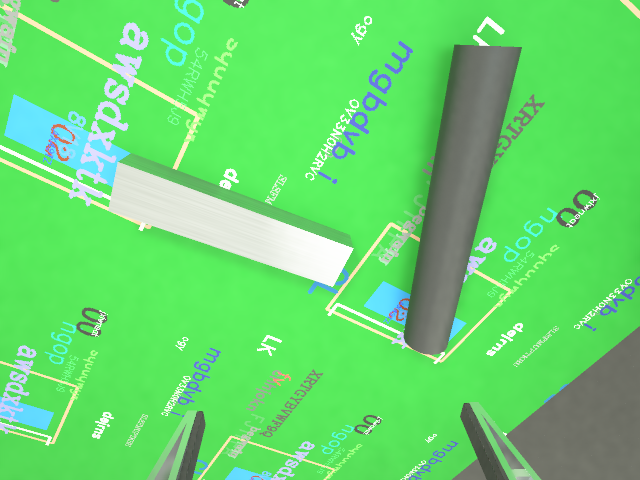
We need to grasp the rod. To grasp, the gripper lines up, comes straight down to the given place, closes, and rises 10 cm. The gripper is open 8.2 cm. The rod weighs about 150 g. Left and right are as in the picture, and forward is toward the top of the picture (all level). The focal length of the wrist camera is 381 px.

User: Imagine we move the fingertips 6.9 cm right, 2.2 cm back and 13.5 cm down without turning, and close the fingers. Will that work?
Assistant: Yes.

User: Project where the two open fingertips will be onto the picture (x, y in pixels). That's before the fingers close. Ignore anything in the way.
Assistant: (360, 256) and (481, 254)

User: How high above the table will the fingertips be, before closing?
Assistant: 1.7 cm

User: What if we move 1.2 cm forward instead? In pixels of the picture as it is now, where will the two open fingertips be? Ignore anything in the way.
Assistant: (199, 391) and (467, 383)

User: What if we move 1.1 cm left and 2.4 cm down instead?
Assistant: (190, 360) and (409, 355)
